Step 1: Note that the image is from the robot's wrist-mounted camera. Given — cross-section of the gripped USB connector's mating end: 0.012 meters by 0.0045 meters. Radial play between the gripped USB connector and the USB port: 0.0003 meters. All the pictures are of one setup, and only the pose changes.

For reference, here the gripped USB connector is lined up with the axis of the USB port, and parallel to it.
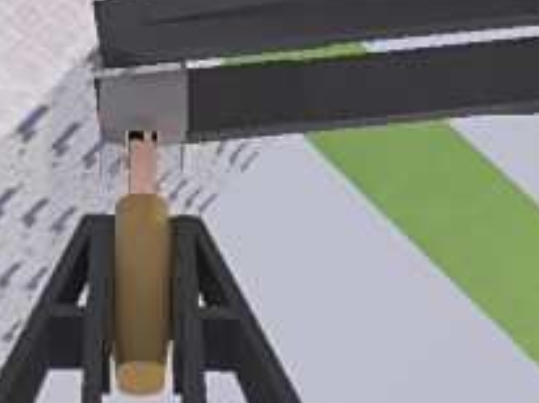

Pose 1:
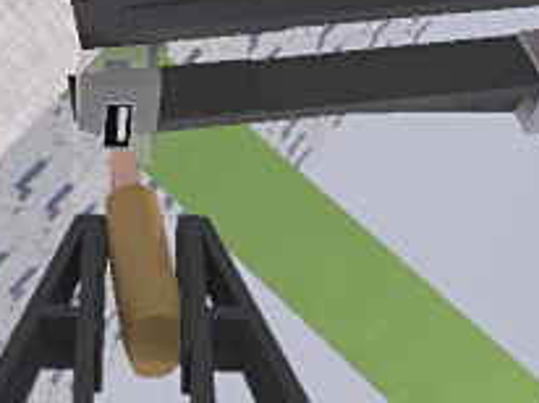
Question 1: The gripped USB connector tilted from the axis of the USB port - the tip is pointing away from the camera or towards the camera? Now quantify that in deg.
11° away
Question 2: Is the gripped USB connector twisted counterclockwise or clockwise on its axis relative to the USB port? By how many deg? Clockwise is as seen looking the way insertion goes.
3° counterclockwise
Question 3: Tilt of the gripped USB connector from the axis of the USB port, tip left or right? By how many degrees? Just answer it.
5° left
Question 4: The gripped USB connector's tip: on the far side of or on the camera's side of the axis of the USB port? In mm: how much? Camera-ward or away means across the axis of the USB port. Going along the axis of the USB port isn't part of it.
4.2 mm to the camera's side
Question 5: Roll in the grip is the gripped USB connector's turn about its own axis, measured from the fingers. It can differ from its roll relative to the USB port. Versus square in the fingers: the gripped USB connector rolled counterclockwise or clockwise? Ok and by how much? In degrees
1° counterclockwise
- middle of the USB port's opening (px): (117, 126)
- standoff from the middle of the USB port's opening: 15.7 mm

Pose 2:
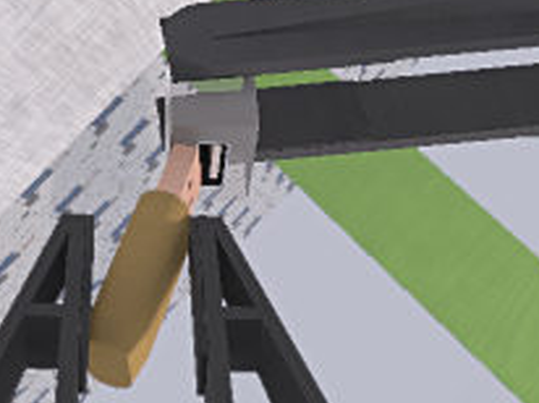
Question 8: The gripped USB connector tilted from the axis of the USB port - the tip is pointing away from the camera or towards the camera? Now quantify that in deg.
2° away
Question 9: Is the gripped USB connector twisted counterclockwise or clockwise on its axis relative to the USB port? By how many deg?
5° counterclockwise
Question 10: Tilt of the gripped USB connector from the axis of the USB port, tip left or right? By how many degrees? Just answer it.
19° right
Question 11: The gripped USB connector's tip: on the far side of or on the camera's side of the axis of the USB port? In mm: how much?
1.4 mm to the camera's side
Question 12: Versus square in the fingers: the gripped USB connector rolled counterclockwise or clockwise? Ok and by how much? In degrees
5° counterclockwise
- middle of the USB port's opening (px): (210, 165)
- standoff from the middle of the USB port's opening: 1.0 mm
